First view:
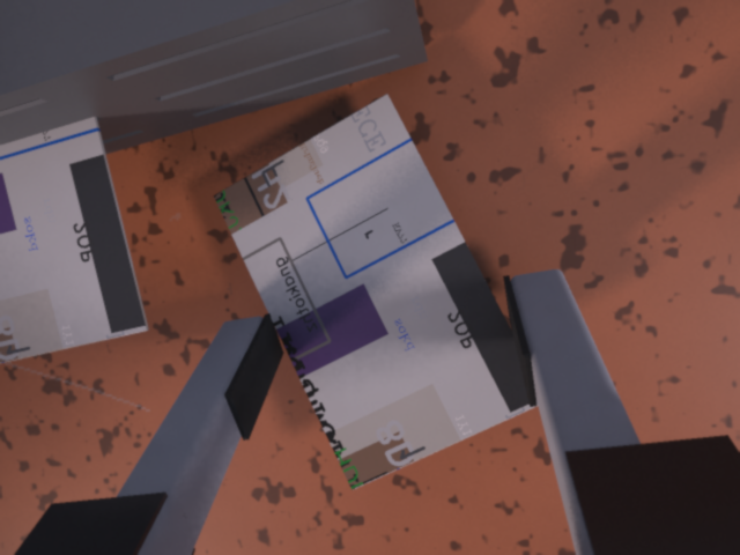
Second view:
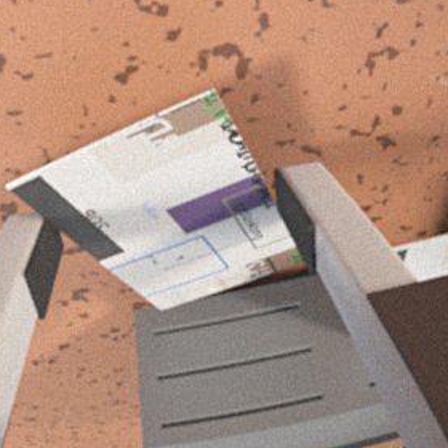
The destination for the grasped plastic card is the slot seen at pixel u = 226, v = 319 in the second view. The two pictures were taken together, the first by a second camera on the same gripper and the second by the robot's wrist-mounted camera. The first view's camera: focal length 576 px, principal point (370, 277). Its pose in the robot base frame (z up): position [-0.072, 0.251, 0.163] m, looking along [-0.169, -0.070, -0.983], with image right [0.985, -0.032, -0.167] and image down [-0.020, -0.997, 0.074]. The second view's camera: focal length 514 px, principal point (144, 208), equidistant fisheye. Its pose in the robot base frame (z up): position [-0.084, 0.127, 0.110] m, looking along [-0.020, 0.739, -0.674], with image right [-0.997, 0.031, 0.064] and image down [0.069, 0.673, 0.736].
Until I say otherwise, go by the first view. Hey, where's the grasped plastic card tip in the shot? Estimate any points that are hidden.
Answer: (298, 146)

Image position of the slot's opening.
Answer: (293, 86)

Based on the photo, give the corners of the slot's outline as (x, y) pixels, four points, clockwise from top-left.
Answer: (198, 113), (392, 56), (393, 57), (200, 114)

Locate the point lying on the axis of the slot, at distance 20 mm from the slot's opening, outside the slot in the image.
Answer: (311, 163)

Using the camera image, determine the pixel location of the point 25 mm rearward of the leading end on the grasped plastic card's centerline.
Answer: (339, 229)

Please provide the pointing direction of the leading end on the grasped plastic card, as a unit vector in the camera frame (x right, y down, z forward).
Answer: [-0.44, -0.89, 0.12]

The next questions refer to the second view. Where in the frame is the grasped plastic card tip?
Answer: (230, 286)

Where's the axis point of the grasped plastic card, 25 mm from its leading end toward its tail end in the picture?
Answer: (204, 256)

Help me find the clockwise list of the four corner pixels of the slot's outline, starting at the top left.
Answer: (156, 330), (295, 304), (296, 306), (156, 333)

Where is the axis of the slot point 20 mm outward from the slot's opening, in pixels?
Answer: (220, 291)

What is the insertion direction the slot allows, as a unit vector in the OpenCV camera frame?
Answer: [0.23, 0.65, 0.73]

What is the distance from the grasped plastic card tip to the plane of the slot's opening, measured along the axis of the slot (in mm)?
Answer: 13.8

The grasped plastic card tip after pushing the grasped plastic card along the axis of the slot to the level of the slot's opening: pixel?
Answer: (233, 305)

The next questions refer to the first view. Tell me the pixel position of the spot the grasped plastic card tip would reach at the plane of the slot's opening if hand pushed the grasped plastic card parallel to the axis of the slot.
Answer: (286, 95)

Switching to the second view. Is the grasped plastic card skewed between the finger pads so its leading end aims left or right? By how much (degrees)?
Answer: 18° right

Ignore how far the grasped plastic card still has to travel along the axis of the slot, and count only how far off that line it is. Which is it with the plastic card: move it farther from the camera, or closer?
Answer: Move it closer to the camera, 5.2 mm.

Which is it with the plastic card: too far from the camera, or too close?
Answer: Too far from the camera, 5.2 mm.

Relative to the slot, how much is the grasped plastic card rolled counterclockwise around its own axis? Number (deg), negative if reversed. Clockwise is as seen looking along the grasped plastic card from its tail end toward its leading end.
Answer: 0

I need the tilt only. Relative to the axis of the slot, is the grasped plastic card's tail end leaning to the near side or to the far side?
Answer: Near side

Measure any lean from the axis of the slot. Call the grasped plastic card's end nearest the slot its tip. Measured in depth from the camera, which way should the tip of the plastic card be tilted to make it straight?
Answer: Toward the camera

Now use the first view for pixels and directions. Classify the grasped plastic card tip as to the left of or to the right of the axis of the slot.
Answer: Left

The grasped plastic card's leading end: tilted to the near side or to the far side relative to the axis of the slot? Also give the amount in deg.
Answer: 10° to the far side

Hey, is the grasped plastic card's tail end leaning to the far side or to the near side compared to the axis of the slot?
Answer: Near side
